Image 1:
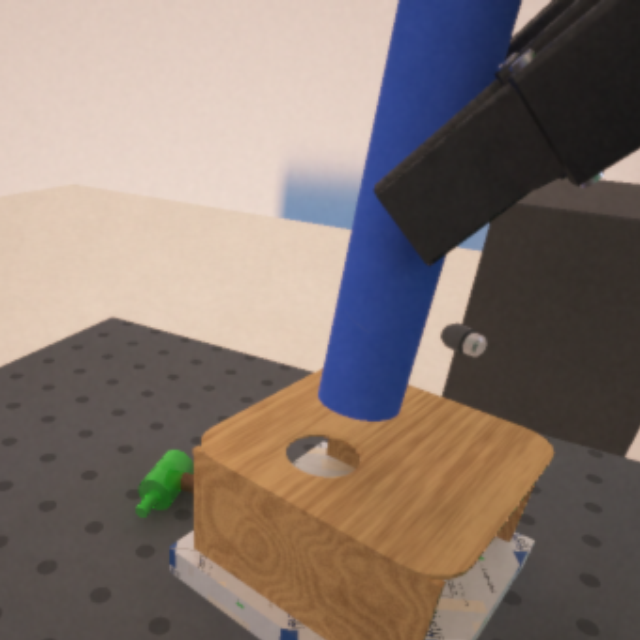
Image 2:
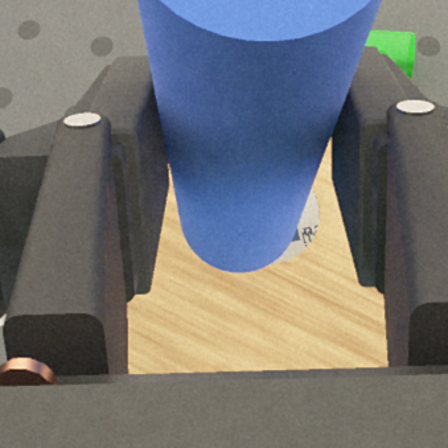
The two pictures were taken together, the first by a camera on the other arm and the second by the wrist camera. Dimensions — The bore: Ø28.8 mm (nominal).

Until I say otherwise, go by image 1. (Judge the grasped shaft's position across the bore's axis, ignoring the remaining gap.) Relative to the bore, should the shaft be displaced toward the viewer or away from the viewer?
Away from the viewer
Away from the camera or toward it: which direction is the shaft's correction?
Away from the camera.
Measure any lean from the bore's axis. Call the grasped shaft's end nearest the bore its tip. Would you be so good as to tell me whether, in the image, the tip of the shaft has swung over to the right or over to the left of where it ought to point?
It has swung 3° over to the left.
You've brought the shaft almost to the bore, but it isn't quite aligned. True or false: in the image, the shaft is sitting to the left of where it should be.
False
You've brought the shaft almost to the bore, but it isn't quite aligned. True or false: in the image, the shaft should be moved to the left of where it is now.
True
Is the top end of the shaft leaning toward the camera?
No
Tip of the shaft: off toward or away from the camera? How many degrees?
Toward, 2°
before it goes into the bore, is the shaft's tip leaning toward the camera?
yes
